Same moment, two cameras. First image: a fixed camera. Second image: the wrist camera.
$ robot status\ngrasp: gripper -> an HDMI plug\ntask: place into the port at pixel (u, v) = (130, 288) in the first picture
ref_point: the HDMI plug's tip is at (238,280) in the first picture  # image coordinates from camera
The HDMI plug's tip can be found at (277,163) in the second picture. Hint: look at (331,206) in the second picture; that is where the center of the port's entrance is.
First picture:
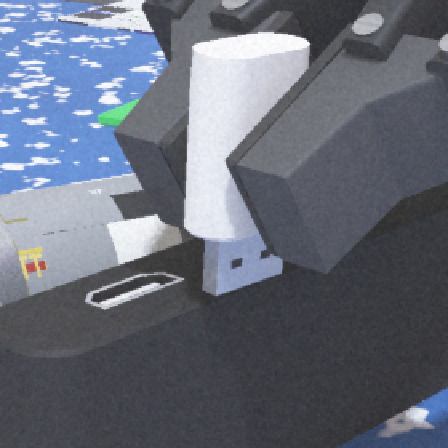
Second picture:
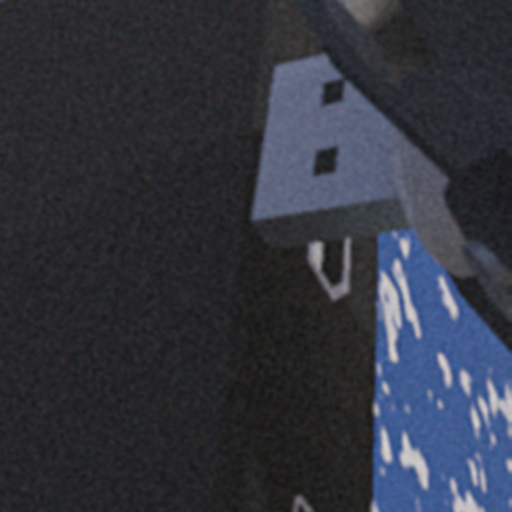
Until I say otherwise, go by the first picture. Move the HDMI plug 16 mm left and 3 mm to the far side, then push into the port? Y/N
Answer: No. Tilt the HDMI plug's tail end 4 deg left, pivoting on its leading end. Then make that move, and guide it straight in.
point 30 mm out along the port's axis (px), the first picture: (120,89)
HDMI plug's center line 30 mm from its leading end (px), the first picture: (250,81)
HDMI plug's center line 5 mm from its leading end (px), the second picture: (358,148)
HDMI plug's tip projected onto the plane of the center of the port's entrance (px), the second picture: (244,168)
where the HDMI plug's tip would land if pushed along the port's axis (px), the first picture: (238,294)
